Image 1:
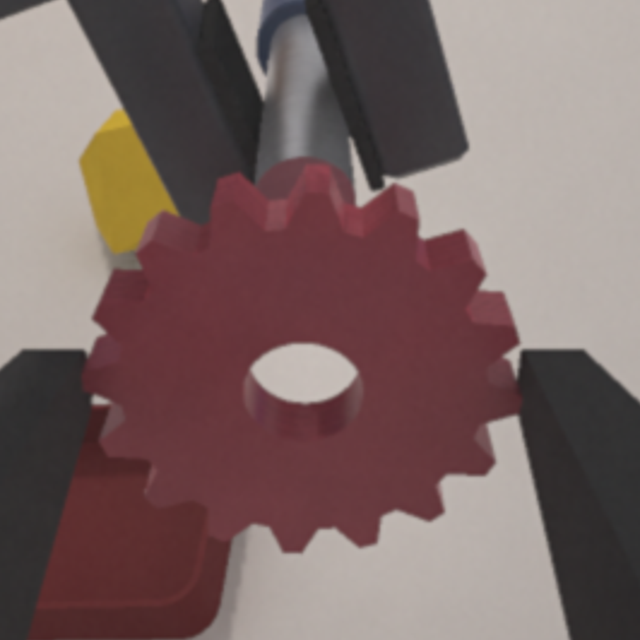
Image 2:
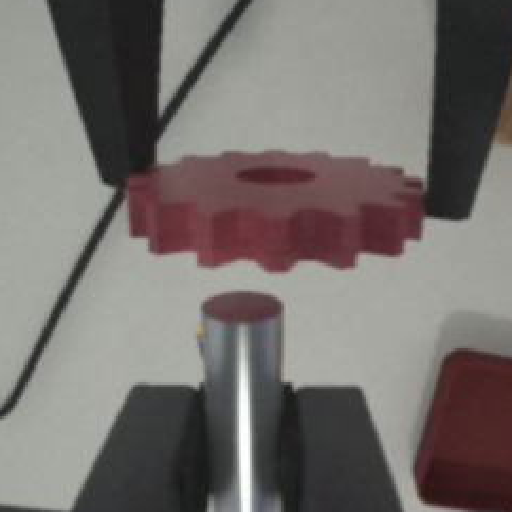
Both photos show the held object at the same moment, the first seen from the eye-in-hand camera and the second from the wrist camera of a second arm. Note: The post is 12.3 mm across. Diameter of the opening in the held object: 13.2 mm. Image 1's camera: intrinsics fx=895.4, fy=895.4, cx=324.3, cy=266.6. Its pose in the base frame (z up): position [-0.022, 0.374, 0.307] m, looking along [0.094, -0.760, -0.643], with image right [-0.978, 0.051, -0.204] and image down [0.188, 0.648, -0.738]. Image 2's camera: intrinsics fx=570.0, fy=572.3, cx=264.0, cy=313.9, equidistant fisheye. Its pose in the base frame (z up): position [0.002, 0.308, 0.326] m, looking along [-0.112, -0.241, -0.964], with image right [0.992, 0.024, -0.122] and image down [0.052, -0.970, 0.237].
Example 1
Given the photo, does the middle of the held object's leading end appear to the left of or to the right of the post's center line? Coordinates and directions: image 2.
Right
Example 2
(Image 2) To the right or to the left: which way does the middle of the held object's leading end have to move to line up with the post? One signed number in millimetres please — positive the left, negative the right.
5.2
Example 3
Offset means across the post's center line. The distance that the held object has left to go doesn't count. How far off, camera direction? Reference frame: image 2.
14.1 mm too far from the camera.
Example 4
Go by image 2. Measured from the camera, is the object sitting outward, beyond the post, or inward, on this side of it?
Outward
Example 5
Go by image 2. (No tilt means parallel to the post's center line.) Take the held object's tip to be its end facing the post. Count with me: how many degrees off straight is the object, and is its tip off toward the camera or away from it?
3 degrees, away from the camera.
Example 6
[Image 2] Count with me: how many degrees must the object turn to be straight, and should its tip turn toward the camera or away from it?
3 degrees, toward the camera.
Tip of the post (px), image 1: (304, 204)
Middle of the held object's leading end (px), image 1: (304, 357)
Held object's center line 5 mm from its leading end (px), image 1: (303, 382)
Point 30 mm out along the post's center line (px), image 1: (303, 356)
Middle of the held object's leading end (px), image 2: (275, 217)
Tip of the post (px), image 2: (242, 306)
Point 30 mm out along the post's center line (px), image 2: (240, 97)
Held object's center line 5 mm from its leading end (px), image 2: (276, 188)
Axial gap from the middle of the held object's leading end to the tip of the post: 9.9 mm
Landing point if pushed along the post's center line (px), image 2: (275, 274)
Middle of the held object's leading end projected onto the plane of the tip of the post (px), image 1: (304, 310)
